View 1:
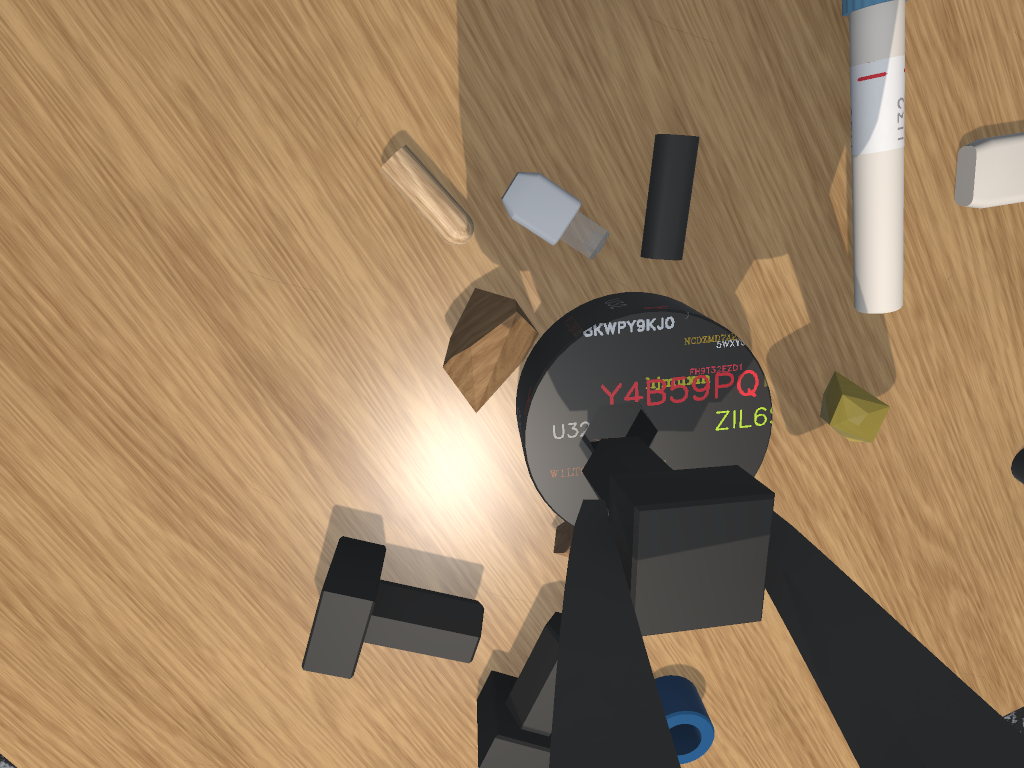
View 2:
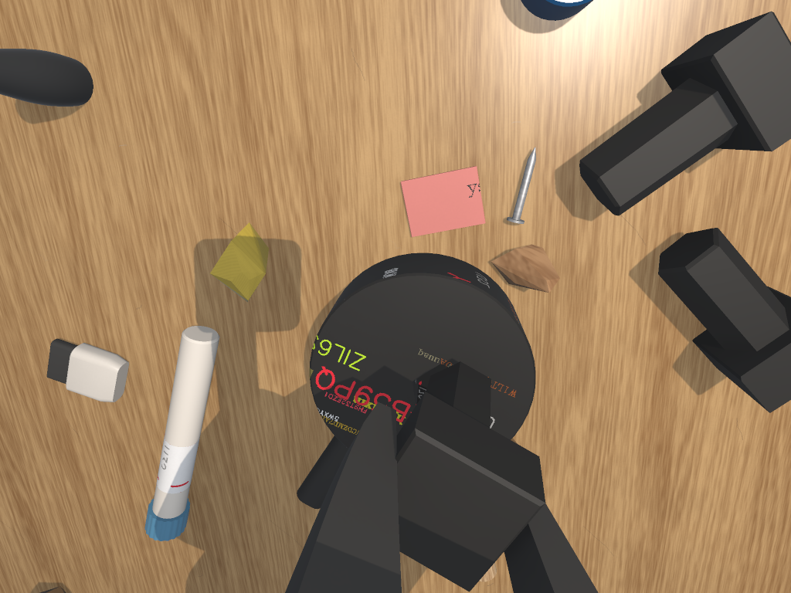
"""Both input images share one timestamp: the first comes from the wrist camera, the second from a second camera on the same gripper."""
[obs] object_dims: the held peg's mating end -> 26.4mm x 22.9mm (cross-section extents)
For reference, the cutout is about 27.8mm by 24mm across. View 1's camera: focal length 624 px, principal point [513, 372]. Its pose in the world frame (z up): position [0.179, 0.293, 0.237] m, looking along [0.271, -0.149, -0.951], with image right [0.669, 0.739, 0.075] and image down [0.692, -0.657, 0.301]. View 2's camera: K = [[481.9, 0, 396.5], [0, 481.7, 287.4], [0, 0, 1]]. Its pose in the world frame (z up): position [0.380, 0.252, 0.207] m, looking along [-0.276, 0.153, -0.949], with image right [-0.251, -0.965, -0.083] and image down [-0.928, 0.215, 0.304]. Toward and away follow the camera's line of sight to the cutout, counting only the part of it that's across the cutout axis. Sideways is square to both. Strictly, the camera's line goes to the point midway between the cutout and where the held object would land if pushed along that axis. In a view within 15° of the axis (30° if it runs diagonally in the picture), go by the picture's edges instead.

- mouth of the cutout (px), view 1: [619, 434]
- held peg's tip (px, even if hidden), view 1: [617, 466]
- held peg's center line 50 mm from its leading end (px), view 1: [677, 538]
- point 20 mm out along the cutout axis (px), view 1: [634, 458]
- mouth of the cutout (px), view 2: [443, 394]
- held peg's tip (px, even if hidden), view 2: [460, 391]
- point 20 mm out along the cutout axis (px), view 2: [444, 422]
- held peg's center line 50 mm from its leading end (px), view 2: [448, 477]
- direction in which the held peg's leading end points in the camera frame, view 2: [0.19, -0.30, 0.93]
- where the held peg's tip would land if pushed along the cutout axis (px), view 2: [459, 380]
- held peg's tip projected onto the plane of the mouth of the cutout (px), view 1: [611, 457]
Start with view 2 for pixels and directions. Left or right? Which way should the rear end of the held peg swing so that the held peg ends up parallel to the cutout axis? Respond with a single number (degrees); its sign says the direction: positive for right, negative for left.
6
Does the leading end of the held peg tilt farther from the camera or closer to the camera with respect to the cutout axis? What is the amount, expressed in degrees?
farther, 1°
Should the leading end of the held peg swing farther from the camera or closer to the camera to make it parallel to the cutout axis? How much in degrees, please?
closer, 1°
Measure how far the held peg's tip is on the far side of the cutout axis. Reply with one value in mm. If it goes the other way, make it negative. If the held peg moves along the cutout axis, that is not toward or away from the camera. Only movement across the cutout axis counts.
-6.0
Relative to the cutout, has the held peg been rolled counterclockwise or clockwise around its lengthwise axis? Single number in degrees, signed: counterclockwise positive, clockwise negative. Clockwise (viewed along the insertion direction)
-4
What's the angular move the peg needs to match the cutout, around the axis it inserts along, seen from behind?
4 degrees counterclockwise
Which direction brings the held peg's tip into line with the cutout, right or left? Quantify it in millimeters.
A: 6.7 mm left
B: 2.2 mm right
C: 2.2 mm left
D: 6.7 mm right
A
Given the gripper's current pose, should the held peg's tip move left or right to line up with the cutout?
left
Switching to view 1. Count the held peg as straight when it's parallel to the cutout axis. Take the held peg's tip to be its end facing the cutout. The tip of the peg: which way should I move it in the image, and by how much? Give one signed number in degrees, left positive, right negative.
-6°
